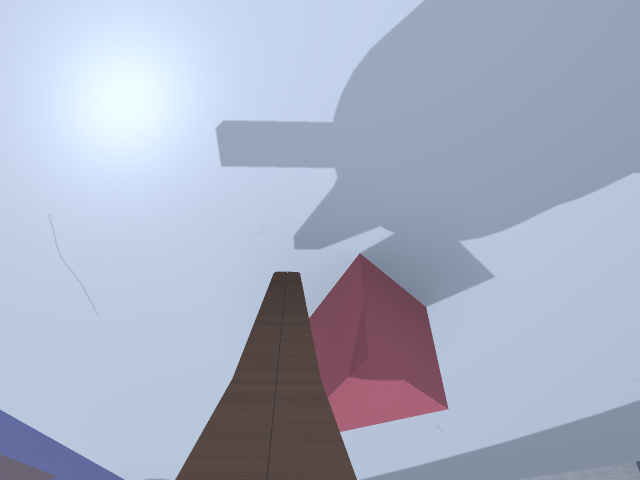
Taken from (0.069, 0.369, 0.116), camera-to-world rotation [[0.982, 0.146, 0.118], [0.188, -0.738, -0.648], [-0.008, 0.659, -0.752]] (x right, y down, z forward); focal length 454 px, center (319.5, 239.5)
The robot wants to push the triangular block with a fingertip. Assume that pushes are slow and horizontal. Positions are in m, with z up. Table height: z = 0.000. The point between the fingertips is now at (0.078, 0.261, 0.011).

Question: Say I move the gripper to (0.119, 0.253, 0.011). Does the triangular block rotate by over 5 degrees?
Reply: Yes.

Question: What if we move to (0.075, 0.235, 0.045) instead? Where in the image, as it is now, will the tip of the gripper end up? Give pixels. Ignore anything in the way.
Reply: (256, 412)

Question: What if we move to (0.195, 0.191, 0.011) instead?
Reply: (518, 414)
